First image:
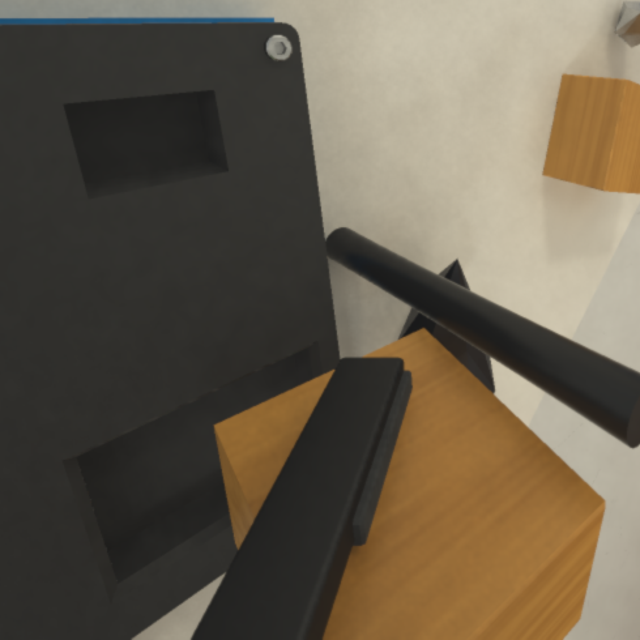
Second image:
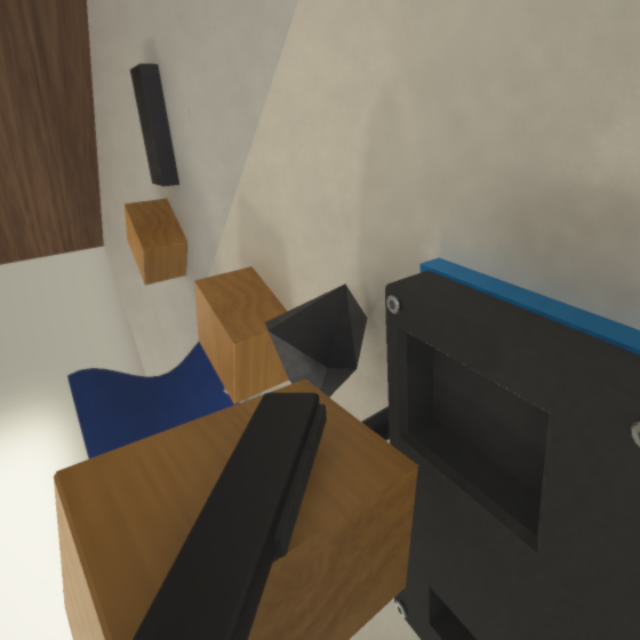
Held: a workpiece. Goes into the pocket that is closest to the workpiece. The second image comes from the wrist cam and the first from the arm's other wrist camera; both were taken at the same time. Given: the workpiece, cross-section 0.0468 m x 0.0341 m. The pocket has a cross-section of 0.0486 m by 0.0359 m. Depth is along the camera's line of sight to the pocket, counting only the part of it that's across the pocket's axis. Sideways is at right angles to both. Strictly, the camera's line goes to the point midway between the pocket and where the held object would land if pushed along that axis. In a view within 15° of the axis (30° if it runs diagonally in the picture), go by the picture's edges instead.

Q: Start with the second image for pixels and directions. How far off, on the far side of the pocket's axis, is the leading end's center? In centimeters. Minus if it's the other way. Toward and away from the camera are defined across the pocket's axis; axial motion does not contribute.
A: +2.1
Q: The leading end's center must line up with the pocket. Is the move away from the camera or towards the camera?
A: Towards
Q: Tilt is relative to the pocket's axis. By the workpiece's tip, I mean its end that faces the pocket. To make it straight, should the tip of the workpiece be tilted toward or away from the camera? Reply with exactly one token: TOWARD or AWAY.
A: TOWARD
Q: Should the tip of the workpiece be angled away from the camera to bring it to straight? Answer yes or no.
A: no
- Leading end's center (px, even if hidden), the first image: (335, 425)
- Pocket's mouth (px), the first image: (224, 458)
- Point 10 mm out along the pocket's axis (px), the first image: (240, 482)
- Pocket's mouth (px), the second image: (460, 427)
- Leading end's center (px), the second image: (352, 471)
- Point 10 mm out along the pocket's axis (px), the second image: (433, 446)
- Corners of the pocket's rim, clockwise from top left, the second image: (401, 334), (543, 417), (532, 542), (403, 434)
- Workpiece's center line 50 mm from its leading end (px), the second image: (141, 596)
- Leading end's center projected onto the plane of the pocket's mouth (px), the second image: (416, 430)
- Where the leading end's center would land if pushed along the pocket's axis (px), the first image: (291, 379)
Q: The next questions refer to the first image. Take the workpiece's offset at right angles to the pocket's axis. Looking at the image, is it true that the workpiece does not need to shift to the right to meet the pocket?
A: Yes
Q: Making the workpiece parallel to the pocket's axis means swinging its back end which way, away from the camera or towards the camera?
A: Towards
